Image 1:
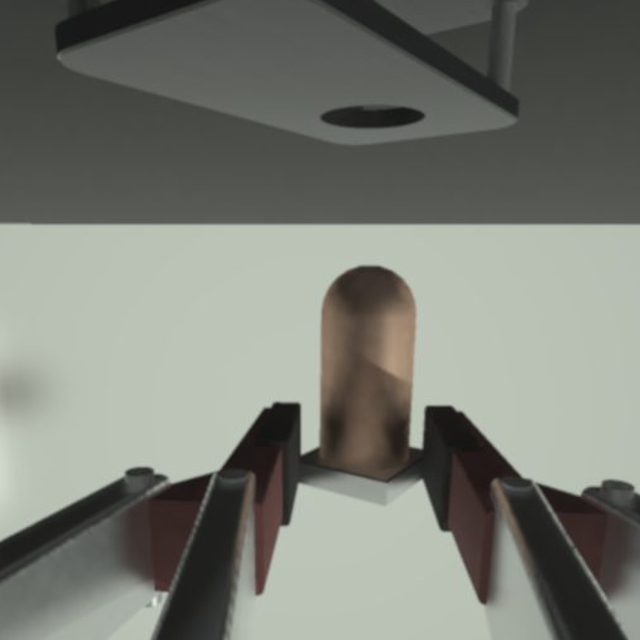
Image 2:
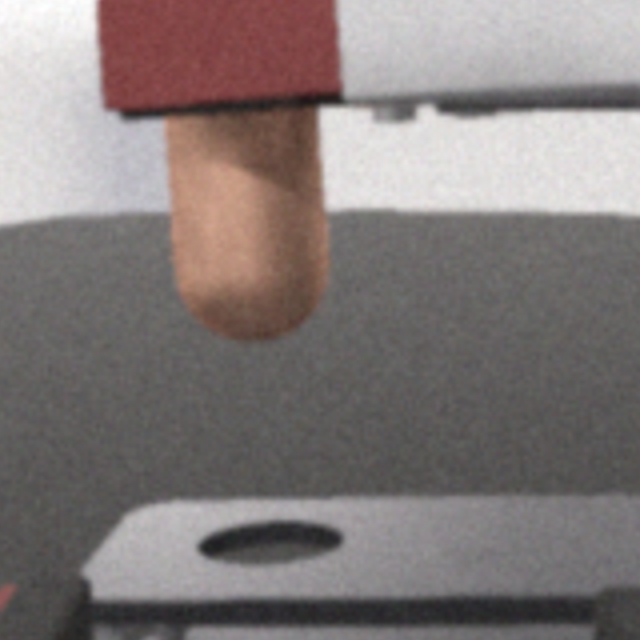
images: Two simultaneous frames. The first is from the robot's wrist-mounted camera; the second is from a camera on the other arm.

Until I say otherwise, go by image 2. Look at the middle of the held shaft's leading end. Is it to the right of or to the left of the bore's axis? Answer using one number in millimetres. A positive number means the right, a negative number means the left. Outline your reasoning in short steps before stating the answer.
Tip at (257,340), bore at (270,541)
Gap along the axis ≈ 31.0 mm
Pushed straight in, it lands at (271,543)
Its miss has a component of 0.9 px to the right
Scale that way ≈ 6.62 px/mm
Offset = 0.9 / 6.62 = 0.1 mm
Answer: +0.1

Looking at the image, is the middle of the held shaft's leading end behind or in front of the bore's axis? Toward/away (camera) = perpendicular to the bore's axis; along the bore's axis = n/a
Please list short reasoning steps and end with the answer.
Image 2: tip at (257,340), bore at (270,541)
Image 1: tip at (369,265), bore at (372,117)
Let g be the gap along the axis, d the offset away from image 2's camera, and s the offset to the right in image 2
s ≈ 0.1 mm
In image 2 it looks 29.3 mm out along the axis: 0.95 g + 0.3 d = 29.3
In image 1 it looks 0.6 mm across the axis (right is positive): -0.76 d - 0.65 s = 0.6
Solving: g = 31.1 mm, d = -0.9 mm
Answer: In front
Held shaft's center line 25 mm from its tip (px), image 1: (366,373)
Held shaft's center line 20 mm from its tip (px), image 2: (247,203)
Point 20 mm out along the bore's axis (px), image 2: (261,412)
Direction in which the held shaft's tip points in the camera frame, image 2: [0.08, 0.94, 0.33]
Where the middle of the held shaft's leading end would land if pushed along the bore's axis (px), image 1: (374,117)
